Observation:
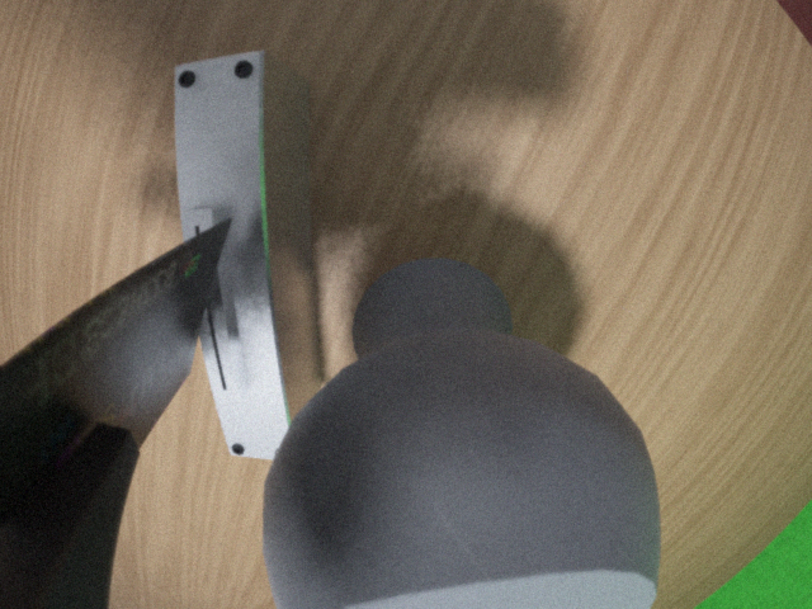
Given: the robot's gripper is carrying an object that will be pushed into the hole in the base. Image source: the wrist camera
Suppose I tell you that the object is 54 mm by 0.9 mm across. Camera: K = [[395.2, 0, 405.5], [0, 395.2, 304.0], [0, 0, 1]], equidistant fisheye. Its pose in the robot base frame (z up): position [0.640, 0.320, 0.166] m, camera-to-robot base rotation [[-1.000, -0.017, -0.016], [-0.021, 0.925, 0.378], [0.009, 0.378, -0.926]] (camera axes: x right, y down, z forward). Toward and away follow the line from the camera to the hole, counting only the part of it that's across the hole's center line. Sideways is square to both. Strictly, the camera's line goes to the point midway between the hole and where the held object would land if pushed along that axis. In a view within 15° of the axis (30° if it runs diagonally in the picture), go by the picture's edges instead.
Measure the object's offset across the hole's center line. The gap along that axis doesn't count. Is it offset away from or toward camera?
Toward
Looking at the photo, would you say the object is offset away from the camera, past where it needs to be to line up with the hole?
No
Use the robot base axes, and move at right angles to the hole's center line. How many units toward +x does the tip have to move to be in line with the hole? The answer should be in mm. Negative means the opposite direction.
0.2
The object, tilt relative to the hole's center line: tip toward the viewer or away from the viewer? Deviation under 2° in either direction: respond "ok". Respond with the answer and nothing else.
Away
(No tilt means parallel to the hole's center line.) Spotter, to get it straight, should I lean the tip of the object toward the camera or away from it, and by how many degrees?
Toward the camera, 3°
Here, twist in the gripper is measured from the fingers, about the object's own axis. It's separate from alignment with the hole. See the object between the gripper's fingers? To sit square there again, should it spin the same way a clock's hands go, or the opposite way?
It should spin the opposite way to a clock's hands, by 25°.
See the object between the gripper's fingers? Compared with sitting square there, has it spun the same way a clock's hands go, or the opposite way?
It has spun the same way as a clock's hands, by 25°.
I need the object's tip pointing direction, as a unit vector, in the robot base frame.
[0.07, 0.00, -1.00]
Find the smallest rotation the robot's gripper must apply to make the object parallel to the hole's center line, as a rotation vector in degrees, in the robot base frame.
[0, 4, 0]
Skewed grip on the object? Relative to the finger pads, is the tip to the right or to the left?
Left
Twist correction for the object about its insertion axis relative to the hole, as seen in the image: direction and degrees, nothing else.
counterclockwise 25°
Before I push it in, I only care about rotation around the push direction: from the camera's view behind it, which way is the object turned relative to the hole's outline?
Clockwise
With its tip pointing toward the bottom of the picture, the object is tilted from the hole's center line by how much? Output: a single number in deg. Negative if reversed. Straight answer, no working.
-2
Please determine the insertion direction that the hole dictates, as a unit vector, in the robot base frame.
[0.00, 0.00, -1.00]
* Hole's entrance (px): (209, 314)
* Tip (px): (205, 302)
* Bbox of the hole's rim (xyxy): [195, 228, 226, 388]
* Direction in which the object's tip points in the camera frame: [-0.07, -0.38, 0.92]
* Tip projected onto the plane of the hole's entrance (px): (207, 300)
